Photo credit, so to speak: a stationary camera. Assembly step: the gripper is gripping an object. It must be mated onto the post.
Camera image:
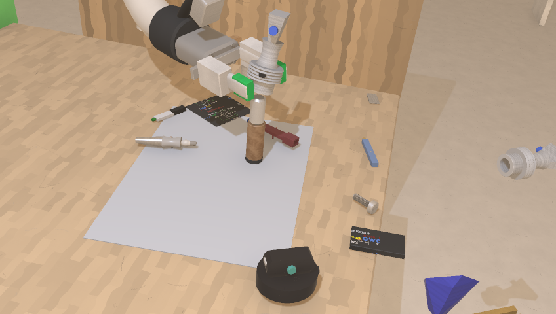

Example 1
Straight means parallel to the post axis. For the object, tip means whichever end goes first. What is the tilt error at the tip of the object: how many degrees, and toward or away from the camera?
10° toward the camera

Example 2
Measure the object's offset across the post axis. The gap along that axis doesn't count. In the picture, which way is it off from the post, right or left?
right

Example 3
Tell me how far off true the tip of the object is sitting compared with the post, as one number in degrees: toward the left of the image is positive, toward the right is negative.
10°

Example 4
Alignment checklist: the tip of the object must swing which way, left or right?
right
